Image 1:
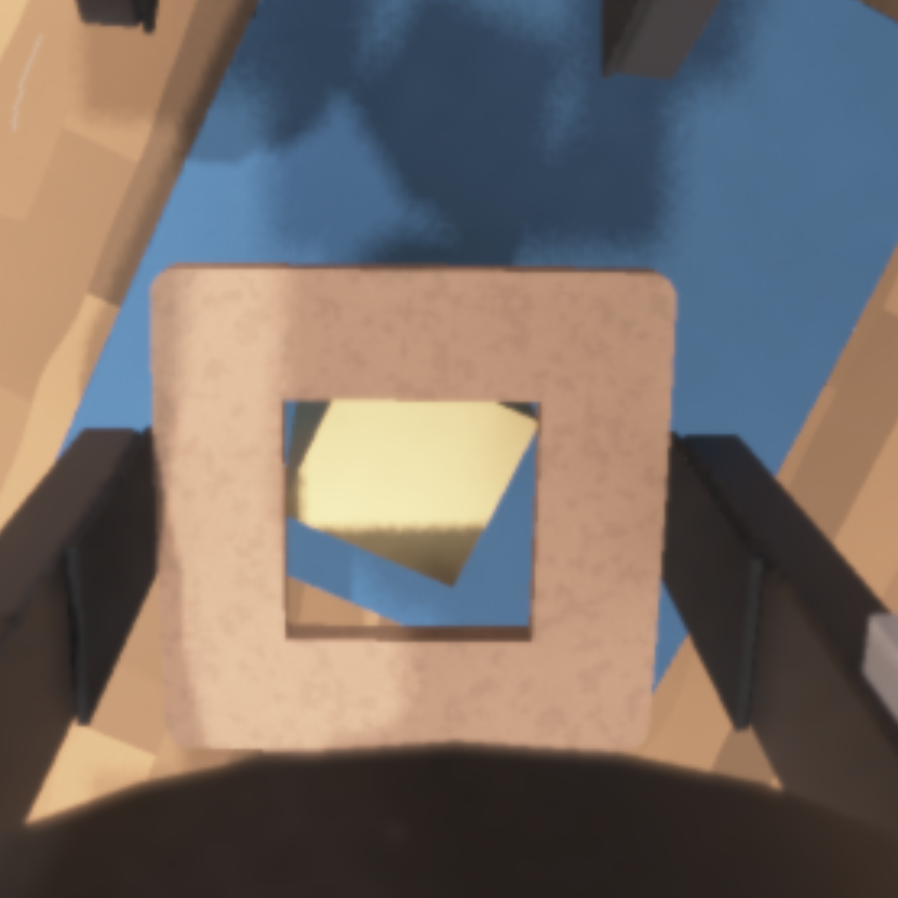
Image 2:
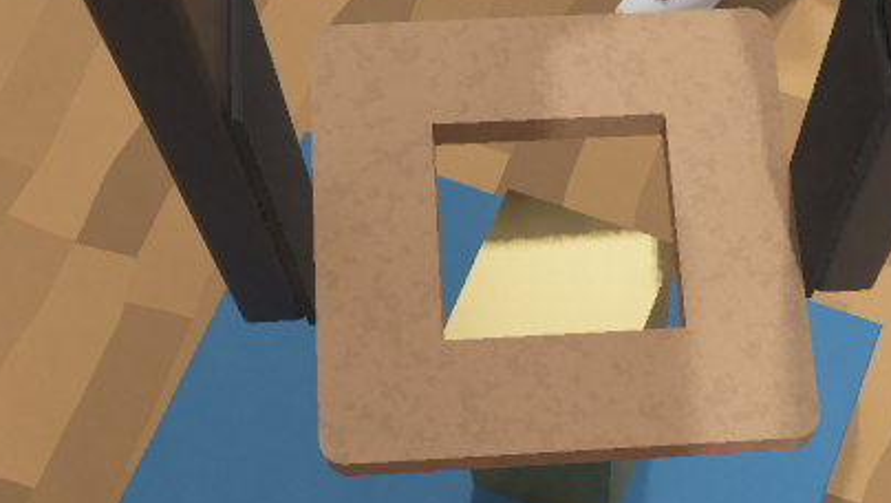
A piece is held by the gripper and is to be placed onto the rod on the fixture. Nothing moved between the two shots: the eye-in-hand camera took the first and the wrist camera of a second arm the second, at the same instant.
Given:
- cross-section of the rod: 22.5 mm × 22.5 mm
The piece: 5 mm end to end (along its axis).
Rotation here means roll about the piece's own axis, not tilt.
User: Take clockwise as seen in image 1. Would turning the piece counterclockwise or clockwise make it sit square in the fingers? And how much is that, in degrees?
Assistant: 0°
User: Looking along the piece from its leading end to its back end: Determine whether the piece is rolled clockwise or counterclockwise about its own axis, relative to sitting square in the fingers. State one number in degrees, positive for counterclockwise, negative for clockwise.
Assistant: 0
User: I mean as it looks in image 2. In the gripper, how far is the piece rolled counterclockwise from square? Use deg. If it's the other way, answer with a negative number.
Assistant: 0
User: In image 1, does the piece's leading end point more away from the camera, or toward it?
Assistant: Away
